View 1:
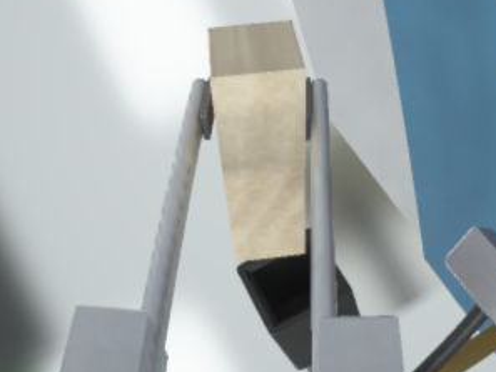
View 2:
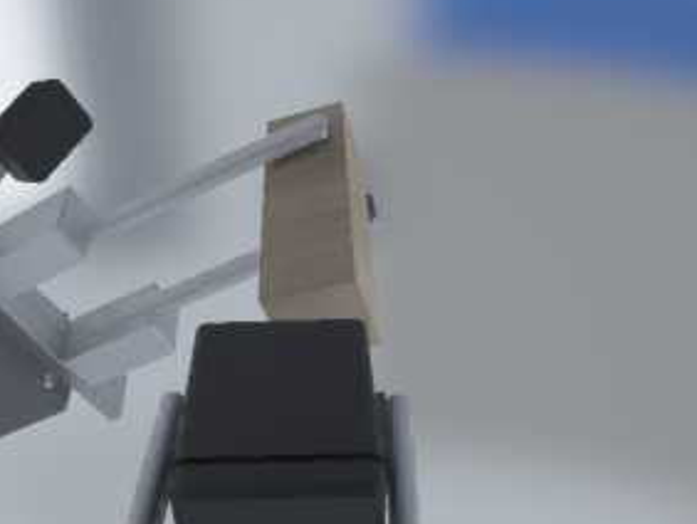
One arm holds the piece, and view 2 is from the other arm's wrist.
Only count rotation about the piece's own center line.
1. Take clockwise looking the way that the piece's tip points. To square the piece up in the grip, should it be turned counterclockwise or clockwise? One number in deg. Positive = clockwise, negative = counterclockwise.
10

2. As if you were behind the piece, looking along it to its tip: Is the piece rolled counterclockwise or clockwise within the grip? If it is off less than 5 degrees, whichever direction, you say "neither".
Counterclockwise

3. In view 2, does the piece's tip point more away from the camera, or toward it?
Toward

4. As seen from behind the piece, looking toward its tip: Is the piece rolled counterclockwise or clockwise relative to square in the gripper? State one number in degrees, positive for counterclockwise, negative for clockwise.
10

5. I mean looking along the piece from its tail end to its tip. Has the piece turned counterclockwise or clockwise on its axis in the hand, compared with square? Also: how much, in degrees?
Counterclockwise, 10 degrees
